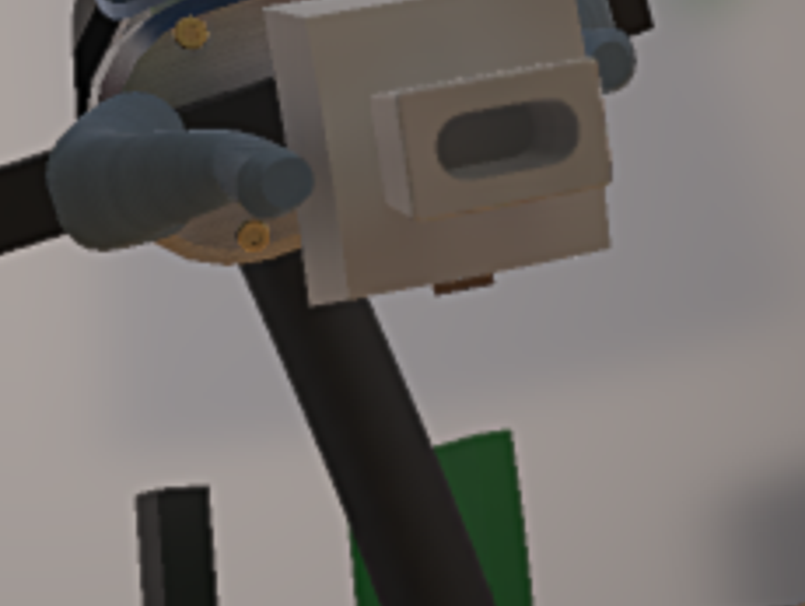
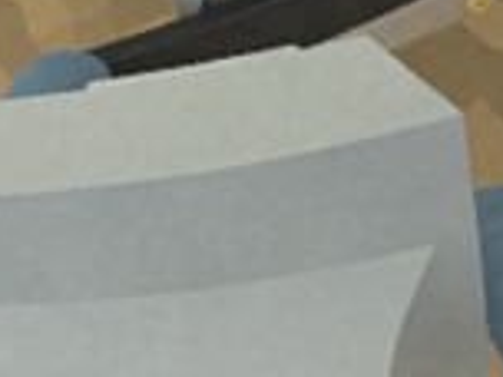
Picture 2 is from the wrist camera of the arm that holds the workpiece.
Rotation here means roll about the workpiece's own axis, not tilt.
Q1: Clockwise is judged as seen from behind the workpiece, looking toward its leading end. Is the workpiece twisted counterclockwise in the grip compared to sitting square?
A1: yes
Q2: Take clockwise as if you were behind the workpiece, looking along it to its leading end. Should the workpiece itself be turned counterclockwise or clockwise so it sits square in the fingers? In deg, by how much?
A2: clockwise, 9°
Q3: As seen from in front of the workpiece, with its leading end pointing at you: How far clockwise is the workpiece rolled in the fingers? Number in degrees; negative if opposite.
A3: 9
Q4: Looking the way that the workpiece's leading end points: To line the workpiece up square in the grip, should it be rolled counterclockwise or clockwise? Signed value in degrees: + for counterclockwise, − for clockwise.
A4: -9
